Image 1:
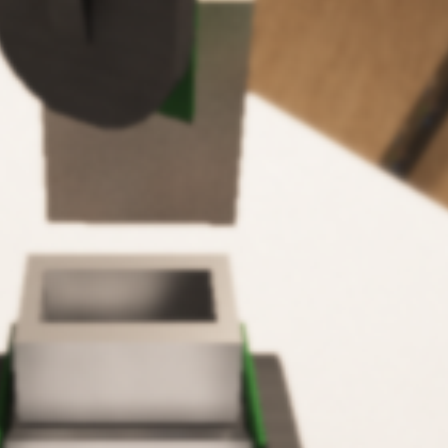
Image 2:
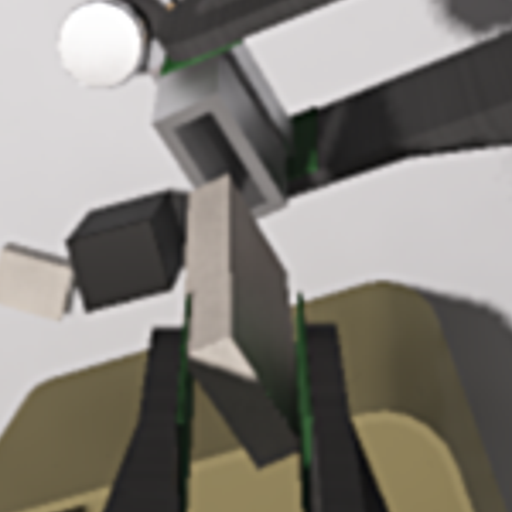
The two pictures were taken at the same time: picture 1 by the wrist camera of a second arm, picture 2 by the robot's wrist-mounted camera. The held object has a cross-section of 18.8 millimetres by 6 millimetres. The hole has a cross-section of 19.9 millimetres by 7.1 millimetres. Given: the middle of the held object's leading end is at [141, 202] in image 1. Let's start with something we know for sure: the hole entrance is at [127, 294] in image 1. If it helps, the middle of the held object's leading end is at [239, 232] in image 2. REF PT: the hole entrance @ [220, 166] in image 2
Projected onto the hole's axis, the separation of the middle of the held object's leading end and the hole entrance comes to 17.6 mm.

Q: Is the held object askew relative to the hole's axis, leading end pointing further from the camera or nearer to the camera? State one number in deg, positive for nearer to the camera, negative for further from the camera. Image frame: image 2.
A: -1.1
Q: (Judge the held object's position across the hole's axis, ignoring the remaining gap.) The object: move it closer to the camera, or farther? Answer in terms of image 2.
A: Farther
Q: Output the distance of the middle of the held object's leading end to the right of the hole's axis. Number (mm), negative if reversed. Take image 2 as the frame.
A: +3
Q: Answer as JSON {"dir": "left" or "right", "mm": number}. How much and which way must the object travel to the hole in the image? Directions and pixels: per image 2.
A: {"dir": "left", "mm": 3}
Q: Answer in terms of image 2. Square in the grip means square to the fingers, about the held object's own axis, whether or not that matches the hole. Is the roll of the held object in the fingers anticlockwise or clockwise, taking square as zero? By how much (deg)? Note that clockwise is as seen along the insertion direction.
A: 26.5° anticlockwise
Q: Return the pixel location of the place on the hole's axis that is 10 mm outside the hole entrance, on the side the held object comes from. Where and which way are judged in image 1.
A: [127, 228]
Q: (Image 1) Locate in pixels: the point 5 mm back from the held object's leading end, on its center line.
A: [141, 164]
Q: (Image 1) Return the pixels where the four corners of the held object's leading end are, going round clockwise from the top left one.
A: [51, 179], [230, 181], [236, 227], [45, 224]
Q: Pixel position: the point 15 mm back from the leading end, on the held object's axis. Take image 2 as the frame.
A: [242, 321]
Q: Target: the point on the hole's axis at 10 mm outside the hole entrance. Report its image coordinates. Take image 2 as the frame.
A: [219, 211]
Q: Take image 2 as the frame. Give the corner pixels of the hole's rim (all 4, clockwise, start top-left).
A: [171, 128], [211, 110], [268, 202], [230, 218]
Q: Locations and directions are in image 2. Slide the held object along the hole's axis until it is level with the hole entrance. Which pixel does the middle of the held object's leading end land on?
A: [239, 149]
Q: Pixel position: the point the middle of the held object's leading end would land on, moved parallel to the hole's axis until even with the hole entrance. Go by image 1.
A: [140, 327]
